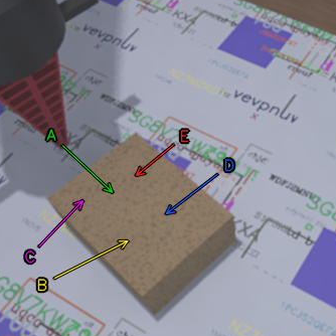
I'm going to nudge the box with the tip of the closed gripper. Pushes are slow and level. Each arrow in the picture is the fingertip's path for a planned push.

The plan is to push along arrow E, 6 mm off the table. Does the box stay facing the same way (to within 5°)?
No
